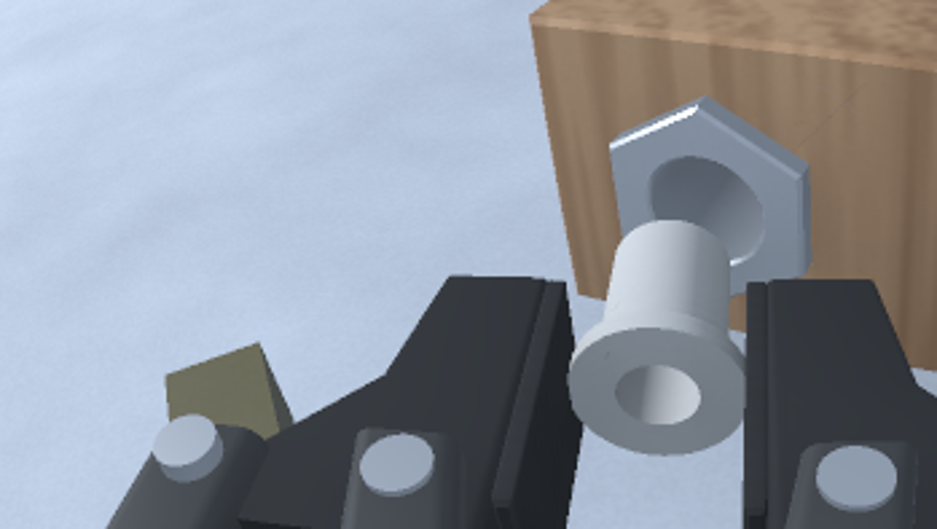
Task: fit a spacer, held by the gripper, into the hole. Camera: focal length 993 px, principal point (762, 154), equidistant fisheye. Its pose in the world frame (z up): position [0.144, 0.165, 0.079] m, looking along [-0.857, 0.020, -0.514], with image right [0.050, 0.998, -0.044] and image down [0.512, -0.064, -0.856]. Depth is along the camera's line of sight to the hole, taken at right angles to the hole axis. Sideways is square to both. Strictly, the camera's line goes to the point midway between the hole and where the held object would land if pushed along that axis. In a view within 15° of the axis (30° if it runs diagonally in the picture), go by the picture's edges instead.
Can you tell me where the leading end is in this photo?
(672, 267)

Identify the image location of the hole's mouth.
(704, 212)

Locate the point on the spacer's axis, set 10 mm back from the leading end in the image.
(663, 342)

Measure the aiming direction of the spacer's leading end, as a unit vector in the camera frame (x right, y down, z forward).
[0.00, -0.52, 0.85]

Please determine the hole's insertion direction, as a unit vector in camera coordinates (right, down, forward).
[0.35, -0.50, 0.79]

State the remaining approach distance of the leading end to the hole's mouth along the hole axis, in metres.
0.009 m

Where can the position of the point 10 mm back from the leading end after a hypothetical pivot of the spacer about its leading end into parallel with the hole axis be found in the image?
(621, 337)

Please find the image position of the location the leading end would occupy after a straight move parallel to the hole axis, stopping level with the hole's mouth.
(711, 213)

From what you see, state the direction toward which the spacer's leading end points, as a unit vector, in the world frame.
[-1.00, 0.05, 0.01]

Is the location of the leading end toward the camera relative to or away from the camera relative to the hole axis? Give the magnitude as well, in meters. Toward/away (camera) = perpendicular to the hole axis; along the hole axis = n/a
0.000 m

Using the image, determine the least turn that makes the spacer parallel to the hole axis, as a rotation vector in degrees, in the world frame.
[0, -1, -21]

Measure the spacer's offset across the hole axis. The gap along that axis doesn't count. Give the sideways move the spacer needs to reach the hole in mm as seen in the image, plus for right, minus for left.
-1 mm

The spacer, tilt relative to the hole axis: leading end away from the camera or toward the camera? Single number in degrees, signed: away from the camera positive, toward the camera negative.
+11

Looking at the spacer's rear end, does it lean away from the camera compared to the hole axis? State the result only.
no

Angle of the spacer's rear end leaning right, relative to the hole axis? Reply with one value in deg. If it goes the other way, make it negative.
+18

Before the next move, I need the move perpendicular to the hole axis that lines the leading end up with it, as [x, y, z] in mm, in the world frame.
[-0.3, -0.7, -0.1]
